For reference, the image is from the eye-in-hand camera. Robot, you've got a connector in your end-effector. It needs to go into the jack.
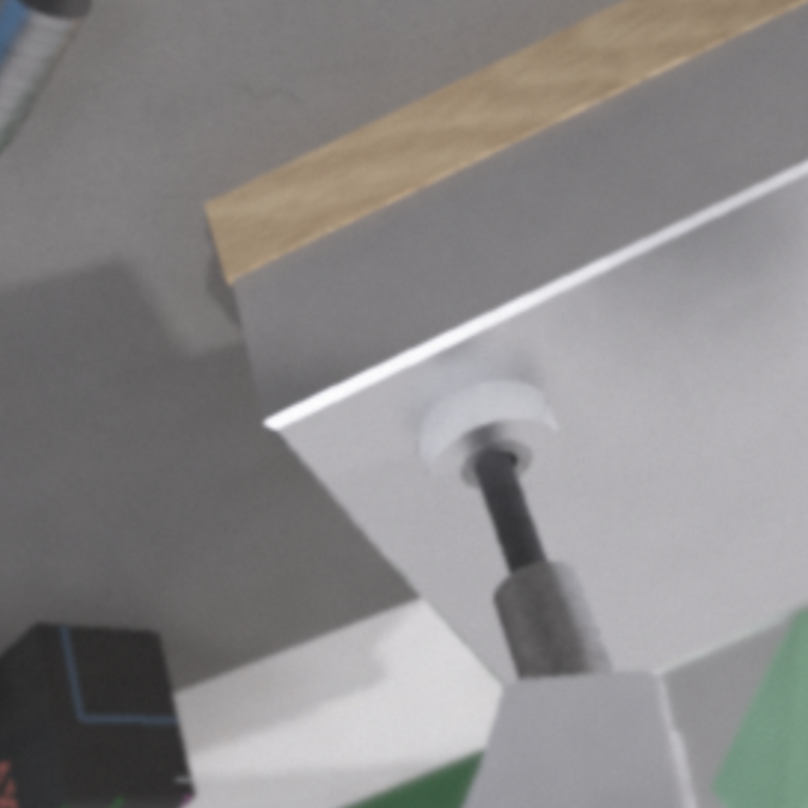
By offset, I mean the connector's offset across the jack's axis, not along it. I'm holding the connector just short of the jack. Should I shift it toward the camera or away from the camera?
I should shift it away from the camera.
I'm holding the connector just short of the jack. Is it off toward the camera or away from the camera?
It's off toward the camera.
